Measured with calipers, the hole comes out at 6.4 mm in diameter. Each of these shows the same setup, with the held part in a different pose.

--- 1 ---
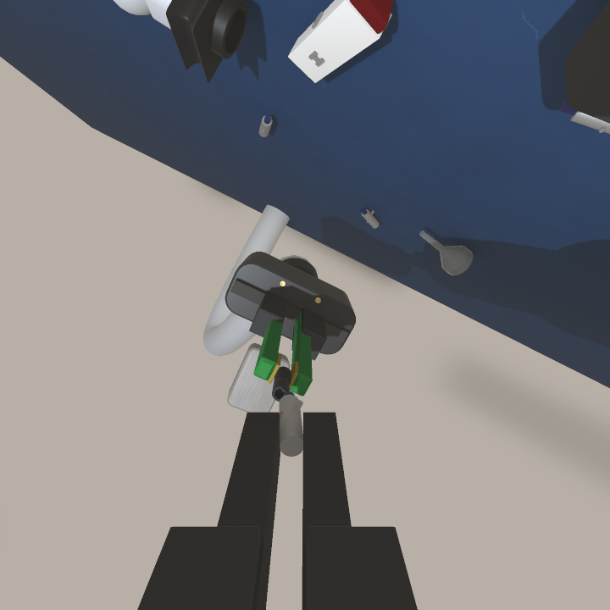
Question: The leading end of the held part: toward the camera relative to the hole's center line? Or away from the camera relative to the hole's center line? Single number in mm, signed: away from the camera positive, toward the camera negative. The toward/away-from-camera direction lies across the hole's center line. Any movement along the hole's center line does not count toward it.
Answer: 0.4
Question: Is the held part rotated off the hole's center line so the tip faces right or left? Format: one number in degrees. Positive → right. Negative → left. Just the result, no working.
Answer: -4.4
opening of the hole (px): (280, 394)
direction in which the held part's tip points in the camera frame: [-0.08, -0.30, 0.95]
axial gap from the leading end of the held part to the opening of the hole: 0.5 mm

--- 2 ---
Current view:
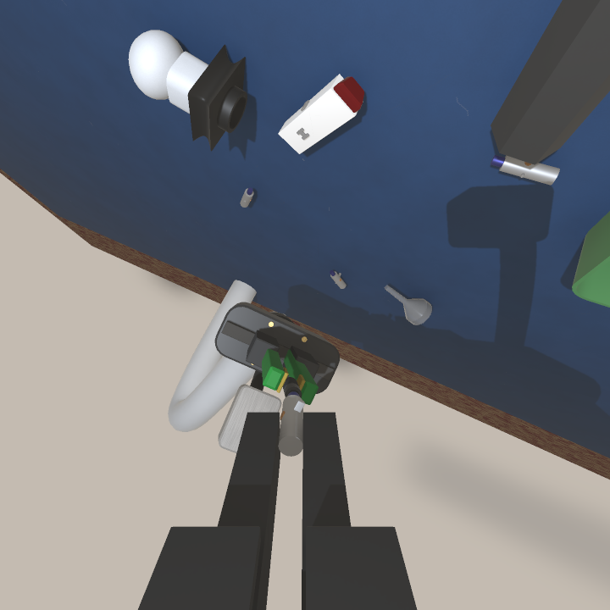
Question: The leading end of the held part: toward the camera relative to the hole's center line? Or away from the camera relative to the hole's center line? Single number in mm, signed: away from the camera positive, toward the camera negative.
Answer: -2.9
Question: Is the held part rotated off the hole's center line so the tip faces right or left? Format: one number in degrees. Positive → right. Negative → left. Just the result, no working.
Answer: 11.3
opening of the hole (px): (293, 395)
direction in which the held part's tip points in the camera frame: [0.00, -0.29, 0.96]
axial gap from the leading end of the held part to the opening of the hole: 10.9 mm

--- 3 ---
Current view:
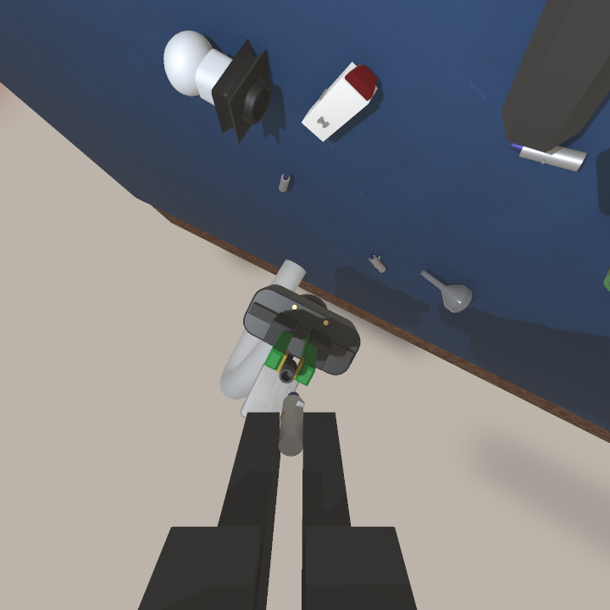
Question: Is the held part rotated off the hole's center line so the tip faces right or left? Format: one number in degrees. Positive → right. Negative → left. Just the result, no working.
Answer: -5.7
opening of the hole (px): (286, 376)
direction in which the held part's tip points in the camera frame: [0.00, -0.29, 0.96]
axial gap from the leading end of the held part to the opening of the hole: 29.6 mm

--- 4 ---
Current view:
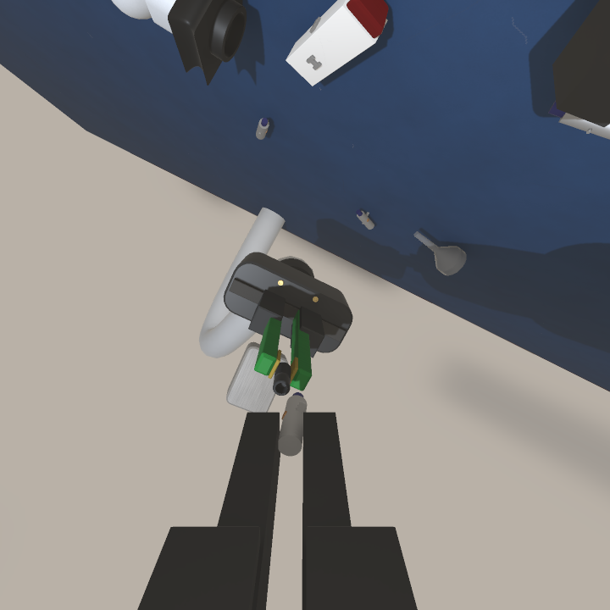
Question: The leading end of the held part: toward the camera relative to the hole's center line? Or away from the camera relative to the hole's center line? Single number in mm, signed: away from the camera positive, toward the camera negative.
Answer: 1.9
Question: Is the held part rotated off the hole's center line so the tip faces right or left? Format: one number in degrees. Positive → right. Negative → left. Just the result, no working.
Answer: 5.1
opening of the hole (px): (281, 388)
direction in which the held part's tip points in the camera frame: [0.07, -0.28, 0.96]
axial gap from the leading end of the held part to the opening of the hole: 4.9 mm

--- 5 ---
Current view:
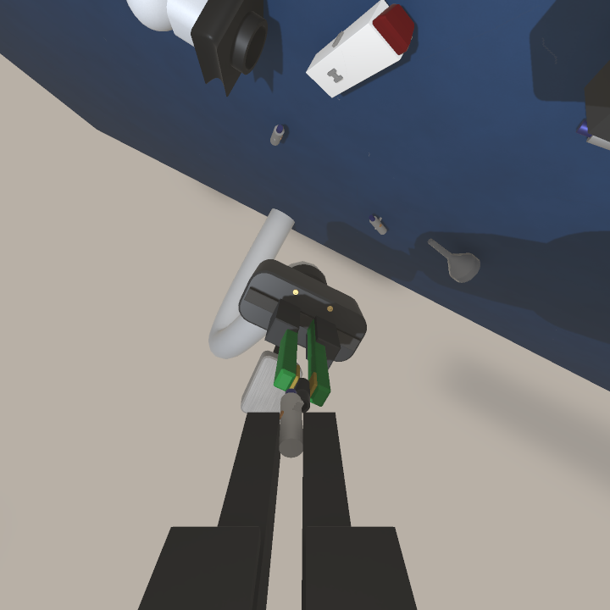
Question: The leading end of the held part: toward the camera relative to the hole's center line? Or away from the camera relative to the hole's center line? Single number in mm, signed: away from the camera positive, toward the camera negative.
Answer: -9.3
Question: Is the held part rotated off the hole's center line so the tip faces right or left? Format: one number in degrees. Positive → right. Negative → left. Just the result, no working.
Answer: -2.5
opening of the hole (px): (301, 406)
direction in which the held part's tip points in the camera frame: [-0.04, -0.37, 0.93]
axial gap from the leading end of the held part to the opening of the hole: 3.0 mm

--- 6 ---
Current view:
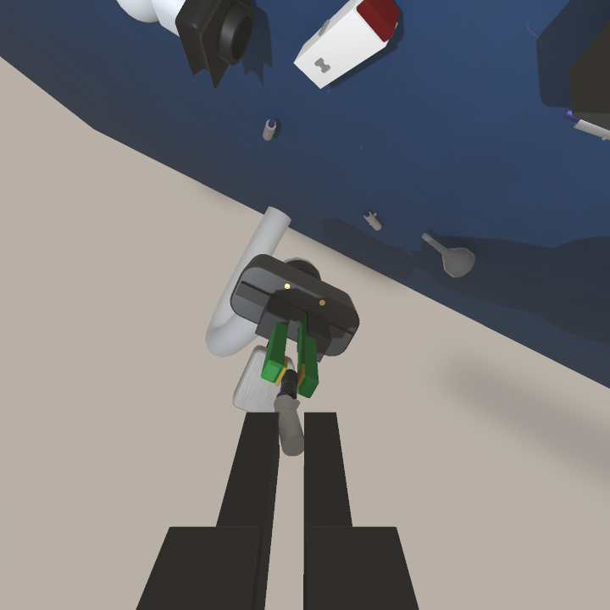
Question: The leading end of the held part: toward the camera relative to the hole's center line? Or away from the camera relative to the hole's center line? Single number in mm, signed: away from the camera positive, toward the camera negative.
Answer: -1.6
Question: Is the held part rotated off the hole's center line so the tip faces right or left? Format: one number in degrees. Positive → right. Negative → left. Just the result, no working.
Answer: -10.8
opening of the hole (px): (288, 396)
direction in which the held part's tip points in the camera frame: [-0.19, -0.30, 0.94]
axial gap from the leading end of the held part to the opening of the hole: 3.1 mm

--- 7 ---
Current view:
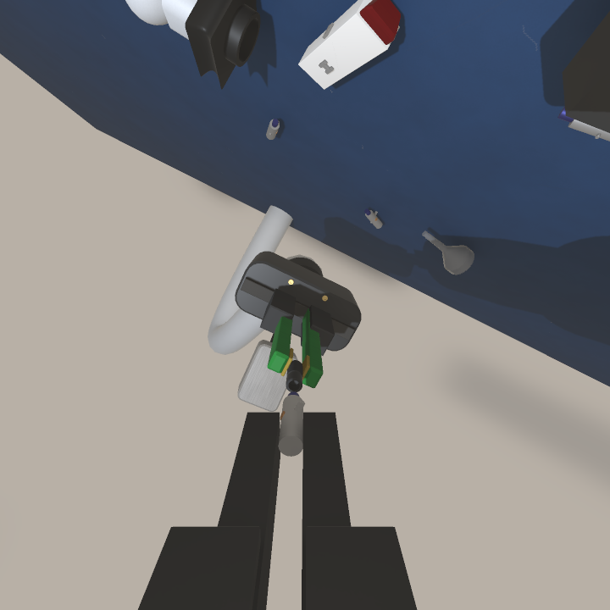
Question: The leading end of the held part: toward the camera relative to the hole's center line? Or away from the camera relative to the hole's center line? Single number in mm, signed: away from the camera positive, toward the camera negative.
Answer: 0.0
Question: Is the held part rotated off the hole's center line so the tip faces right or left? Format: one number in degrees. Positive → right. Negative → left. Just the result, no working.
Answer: 0.0
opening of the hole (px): (294, 385)
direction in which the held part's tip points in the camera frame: [0.00, -0.29, 0.96]
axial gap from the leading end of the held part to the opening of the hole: 11.1 mm

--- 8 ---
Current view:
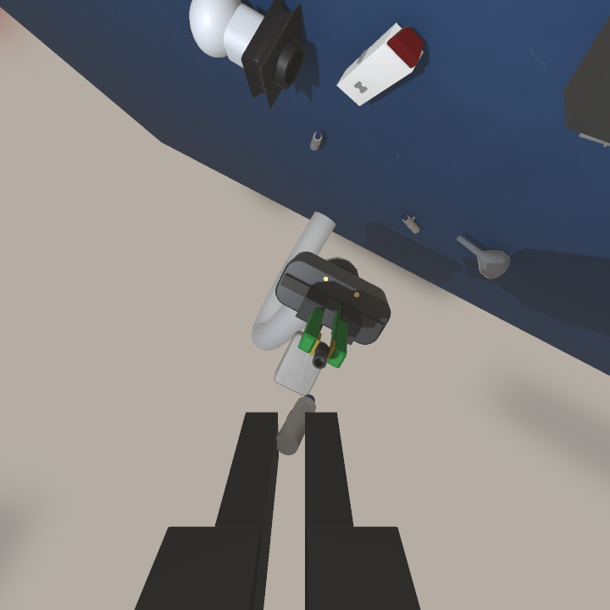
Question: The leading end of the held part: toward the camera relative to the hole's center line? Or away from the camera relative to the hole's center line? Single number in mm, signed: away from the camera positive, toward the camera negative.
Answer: 0.5
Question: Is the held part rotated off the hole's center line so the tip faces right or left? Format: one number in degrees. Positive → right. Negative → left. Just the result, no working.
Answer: 8.0
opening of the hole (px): (319, 362)
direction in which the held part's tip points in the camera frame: [0.26, -0.24, 0.93]
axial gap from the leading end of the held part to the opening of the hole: 44.3 mm
